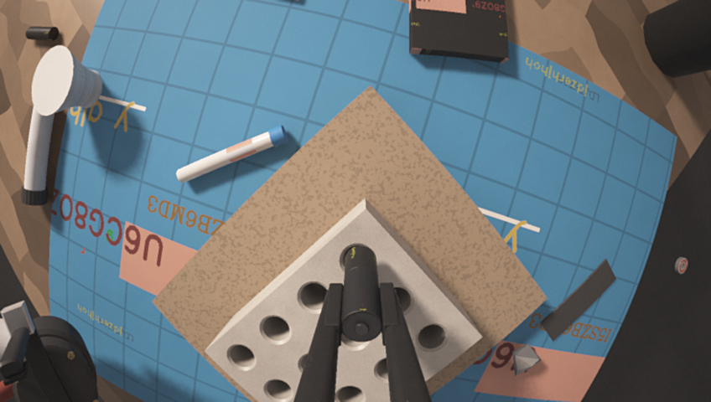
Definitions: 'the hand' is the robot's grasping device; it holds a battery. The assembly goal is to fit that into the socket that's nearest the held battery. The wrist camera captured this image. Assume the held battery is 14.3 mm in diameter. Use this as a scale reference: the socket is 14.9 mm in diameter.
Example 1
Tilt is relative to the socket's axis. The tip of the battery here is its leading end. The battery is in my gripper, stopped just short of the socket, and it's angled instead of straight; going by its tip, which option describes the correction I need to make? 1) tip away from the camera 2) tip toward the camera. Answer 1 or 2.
1
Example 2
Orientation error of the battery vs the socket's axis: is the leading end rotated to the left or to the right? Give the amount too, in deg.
1 deg left
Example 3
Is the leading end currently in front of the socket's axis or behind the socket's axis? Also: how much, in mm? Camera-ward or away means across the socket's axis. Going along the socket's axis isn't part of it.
2.8 mm in front
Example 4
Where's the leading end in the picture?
[360, 259]
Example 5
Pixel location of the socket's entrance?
[357, 261]
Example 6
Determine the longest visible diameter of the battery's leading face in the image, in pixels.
31
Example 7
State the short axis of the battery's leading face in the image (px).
27
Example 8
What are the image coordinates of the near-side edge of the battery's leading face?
[361, 245]
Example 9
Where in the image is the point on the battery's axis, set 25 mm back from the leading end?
[361, 288]
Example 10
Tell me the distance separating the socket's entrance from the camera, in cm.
17.0 cm
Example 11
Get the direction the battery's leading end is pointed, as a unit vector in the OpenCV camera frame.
[0.01, -0.32, 0.95]
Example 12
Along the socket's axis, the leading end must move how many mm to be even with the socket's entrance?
6.7 mm
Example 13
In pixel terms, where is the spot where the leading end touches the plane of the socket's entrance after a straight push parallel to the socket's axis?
[360, 255]
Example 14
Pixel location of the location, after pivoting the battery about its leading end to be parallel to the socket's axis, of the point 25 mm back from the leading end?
[360, 275]
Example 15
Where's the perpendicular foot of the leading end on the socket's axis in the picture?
[357, 264]
